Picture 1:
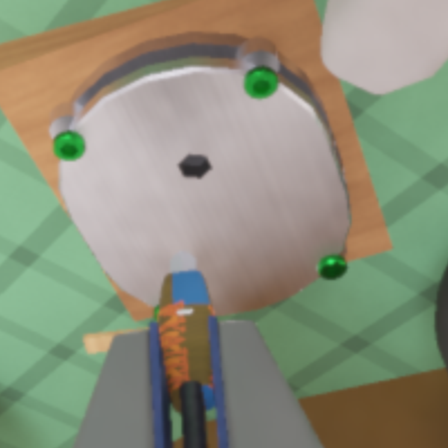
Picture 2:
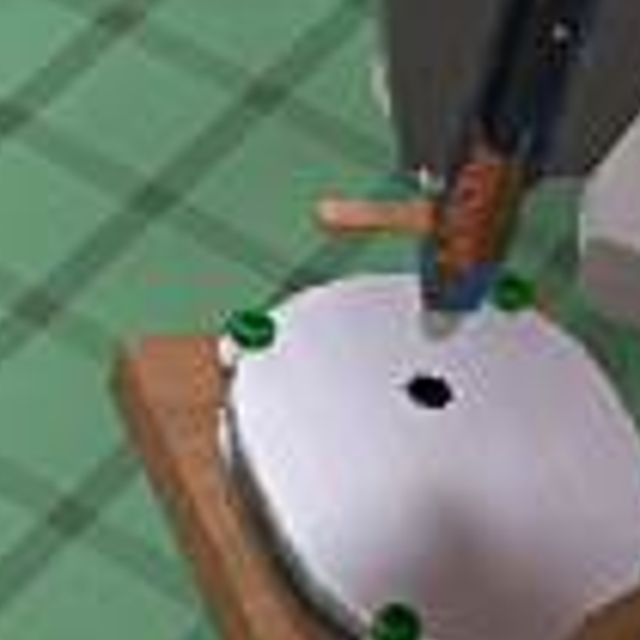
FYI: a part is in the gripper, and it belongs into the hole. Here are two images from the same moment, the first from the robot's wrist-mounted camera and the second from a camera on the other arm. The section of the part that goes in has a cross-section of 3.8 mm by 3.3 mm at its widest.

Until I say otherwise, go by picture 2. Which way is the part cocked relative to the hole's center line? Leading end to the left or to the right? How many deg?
0°

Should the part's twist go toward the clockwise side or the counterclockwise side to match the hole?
counterclockwise

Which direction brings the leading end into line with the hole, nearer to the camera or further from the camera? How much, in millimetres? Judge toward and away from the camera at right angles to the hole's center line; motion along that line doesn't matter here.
Further, 5.2 mm

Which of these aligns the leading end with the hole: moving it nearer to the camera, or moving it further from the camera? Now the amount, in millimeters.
Further, 5.2 mm

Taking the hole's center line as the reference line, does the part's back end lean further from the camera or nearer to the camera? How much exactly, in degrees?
0°

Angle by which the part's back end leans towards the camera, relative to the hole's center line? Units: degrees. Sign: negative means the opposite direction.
0
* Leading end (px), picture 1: (182, 256)
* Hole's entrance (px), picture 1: (195, 166)
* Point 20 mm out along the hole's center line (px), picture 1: (204, 280)
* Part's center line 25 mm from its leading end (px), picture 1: (193, 415)
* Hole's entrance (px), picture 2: (429, 391)
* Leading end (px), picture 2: (435, 334)
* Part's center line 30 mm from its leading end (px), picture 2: (520, 51)
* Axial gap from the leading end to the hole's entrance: 11.3 mm
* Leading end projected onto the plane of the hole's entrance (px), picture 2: (407, 428)
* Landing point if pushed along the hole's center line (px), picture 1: (178, 194)

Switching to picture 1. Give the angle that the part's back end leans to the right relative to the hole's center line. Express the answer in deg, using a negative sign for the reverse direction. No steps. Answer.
0

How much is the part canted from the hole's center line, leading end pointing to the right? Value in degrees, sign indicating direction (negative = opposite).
0
